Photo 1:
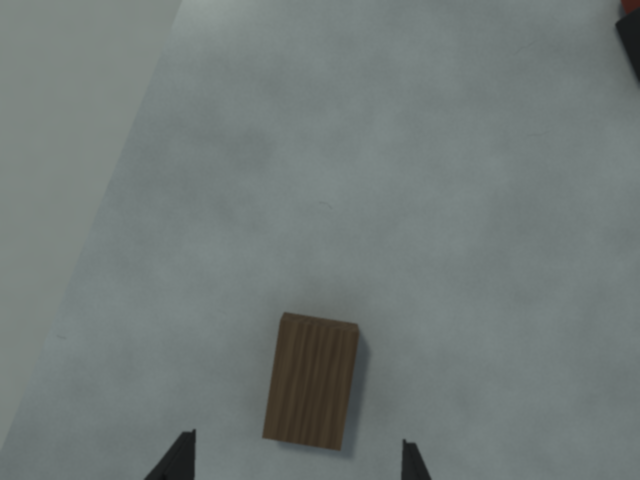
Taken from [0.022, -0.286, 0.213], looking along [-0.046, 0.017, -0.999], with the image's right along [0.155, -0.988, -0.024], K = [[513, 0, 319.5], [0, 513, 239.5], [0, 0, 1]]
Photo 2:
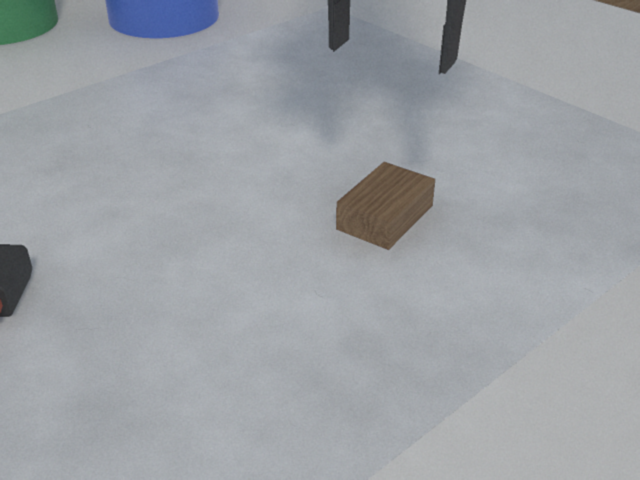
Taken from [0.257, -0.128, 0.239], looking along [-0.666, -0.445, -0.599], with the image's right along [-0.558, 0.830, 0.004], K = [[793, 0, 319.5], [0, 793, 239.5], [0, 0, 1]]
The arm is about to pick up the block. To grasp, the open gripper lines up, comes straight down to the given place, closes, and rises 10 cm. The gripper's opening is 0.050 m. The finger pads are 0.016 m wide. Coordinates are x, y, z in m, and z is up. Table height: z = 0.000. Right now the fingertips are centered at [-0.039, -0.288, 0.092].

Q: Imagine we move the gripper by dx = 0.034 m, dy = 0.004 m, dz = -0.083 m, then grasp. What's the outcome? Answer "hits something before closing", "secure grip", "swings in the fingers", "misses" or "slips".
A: misses

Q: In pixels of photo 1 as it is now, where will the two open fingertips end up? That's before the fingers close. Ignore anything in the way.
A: [253, 280] and [378, 285]

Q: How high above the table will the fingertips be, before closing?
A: 0.008 m
